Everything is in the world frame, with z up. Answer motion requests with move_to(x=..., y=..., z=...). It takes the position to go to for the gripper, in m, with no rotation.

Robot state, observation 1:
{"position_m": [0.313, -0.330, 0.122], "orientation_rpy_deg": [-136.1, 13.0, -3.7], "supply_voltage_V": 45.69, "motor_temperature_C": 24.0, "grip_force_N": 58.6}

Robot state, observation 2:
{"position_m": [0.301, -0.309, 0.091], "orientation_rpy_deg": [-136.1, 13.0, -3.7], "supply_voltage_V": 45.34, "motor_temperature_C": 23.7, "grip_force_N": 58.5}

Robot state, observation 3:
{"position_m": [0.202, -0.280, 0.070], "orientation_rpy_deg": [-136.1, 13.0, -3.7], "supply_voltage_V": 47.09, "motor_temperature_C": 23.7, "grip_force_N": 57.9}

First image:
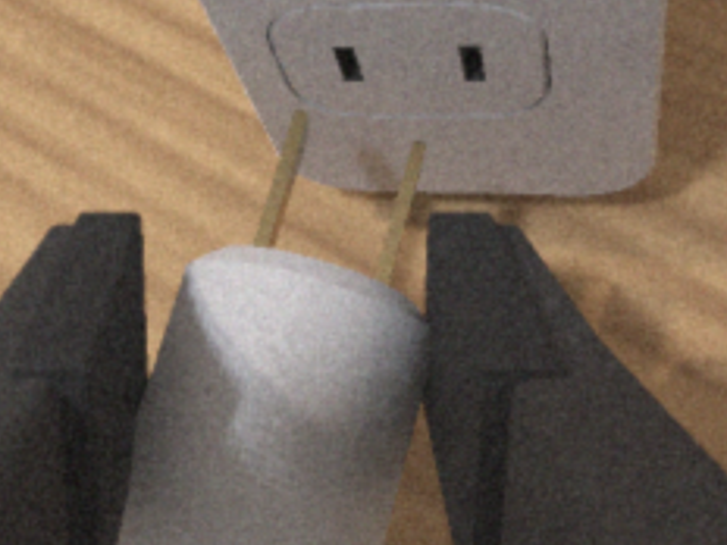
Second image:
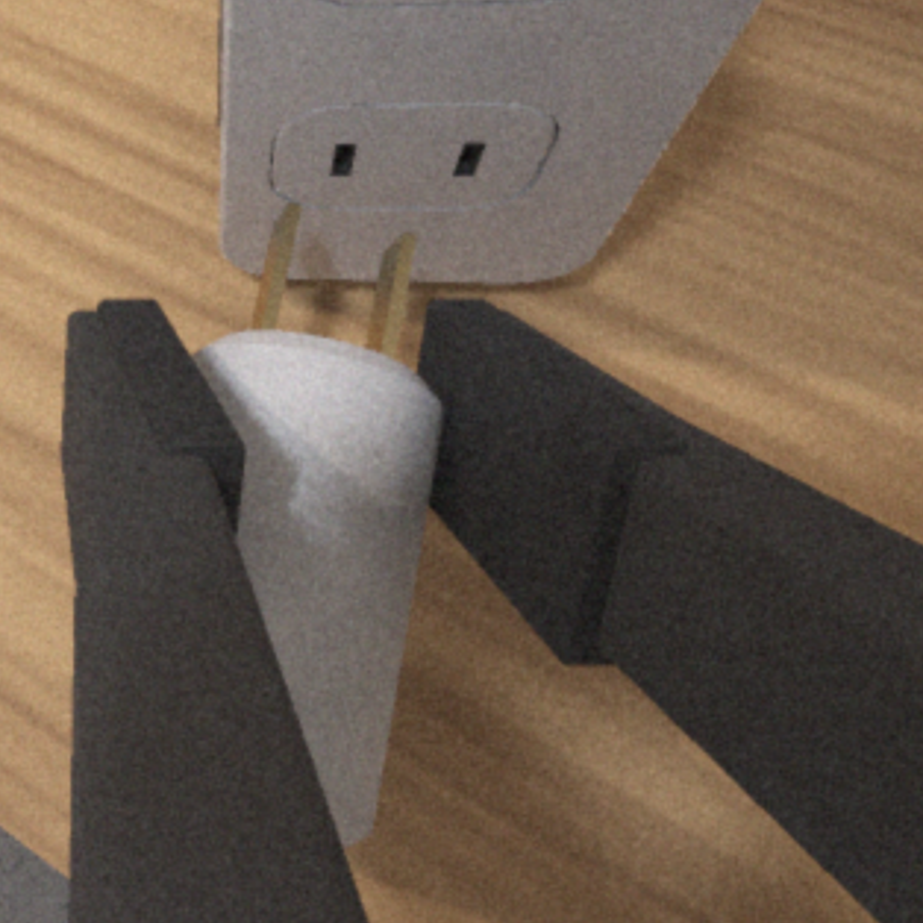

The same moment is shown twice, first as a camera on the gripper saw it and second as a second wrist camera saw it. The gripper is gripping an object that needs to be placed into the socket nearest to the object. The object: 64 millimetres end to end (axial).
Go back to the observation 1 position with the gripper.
move_to(x=0.313, y=-0.330, z=0.122)
